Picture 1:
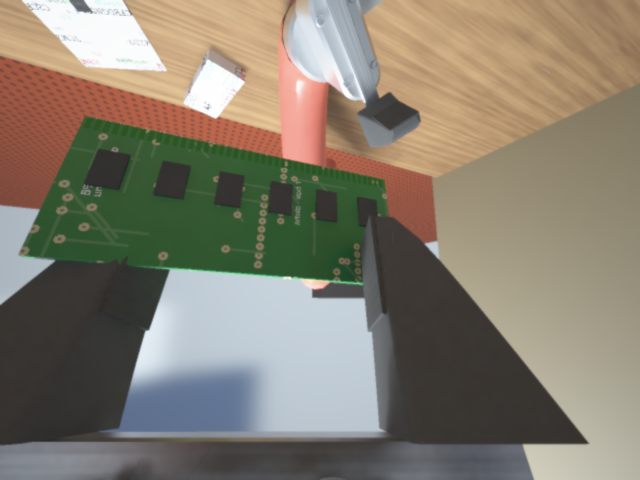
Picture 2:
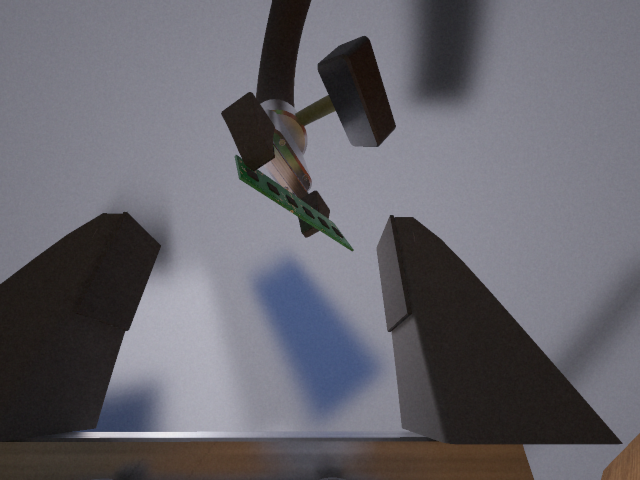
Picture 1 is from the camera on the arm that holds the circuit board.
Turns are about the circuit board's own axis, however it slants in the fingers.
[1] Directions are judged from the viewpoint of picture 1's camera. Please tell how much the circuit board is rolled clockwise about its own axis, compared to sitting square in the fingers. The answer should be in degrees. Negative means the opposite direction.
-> +16.7
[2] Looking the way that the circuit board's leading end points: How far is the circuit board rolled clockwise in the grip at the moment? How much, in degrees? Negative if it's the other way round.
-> +16.7
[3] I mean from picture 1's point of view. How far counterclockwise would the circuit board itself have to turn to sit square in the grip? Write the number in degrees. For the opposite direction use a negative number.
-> +16.7
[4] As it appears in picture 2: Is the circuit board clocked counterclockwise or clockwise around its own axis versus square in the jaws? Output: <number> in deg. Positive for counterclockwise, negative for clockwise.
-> +16.7
